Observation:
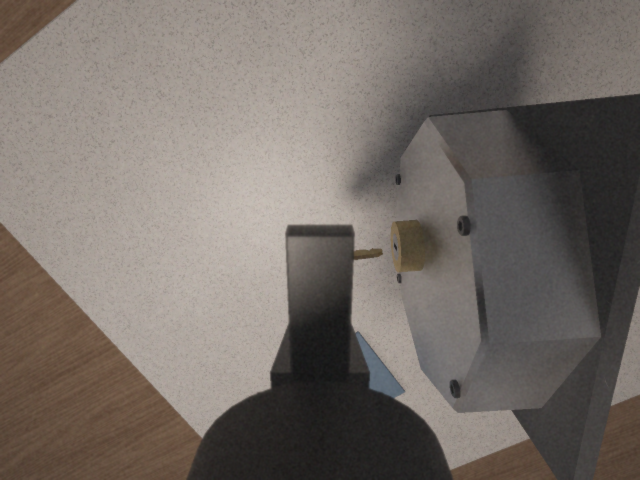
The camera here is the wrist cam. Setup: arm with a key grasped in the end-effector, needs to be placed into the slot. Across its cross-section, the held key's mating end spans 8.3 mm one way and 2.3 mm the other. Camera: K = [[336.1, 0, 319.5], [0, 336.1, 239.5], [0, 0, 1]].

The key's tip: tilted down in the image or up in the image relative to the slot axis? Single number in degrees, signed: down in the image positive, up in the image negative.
-3

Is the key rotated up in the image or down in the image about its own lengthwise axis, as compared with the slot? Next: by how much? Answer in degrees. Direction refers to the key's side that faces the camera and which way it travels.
Hard to tell from this view: somewhere between 24 degrees up and 8 degrees down. I'd look again from closer, or from another side.

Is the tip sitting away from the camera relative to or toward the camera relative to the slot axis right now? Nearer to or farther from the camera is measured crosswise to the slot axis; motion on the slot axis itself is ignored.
Away

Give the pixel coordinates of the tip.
(382, 251)

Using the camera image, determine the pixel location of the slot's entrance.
(395, 246)

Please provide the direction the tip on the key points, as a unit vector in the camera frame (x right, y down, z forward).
[0.99, -0.13, -0.05]

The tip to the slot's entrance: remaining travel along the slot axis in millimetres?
6 mm

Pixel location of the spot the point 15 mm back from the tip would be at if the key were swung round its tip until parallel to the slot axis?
(355, 253)

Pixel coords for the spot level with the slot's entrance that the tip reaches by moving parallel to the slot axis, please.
(392, 250)

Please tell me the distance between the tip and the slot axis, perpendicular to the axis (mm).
10 mm
